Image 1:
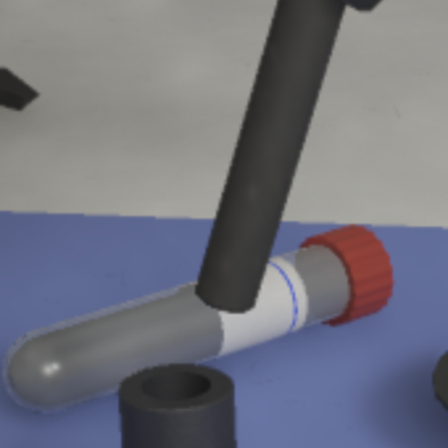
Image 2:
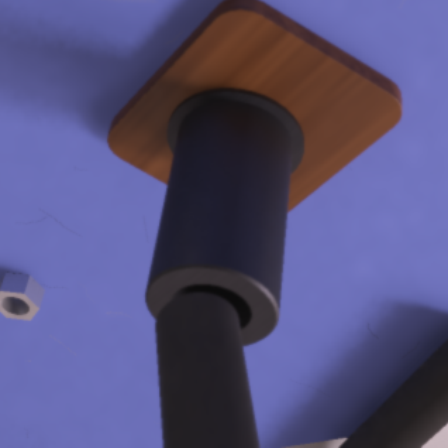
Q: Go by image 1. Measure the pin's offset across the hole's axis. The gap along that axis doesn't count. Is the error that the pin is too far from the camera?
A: Yes

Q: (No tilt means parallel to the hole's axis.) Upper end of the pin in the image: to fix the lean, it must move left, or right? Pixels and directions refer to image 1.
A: left

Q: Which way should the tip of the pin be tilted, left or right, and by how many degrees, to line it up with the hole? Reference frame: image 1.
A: Right, 18 degrees

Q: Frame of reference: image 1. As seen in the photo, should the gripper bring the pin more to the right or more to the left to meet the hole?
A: It should bring it more to the left.
